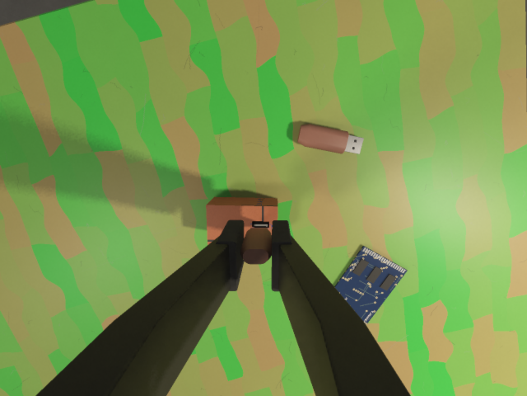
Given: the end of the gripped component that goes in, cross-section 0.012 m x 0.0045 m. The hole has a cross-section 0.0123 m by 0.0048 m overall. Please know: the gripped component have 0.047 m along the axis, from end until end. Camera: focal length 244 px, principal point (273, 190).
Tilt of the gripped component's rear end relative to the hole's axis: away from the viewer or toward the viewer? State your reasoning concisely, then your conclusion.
Tip at (259, 230)
30 mm back along its center line: (257, 245)
If it were straight, that would be at (256, 250)
The difference has a component of 5.3 px toward the viewer
At about 1.64 px/mm, that's 5.3 / 1.64 = 3.2 mm
Its rear end leans asin(3.2 / 30) = 6° that way, so its tip points away from the viewer
=> Toward
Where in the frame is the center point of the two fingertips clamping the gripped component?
(258, 240)
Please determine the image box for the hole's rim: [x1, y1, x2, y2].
[252, 221, 269, 227]
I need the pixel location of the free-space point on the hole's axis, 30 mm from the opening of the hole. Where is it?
(258, 242)
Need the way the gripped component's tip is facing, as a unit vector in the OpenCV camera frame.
[-0.02, -0.11, 0.99]
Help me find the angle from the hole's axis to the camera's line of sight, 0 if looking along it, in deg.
20°
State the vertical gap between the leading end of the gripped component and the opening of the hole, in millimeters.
7.7 mm
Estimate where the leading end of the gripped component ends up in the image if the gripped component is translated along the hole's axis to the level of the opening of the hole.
(259, 226)
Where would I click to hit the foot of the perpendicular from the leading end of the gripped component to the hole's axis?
(260, 228)
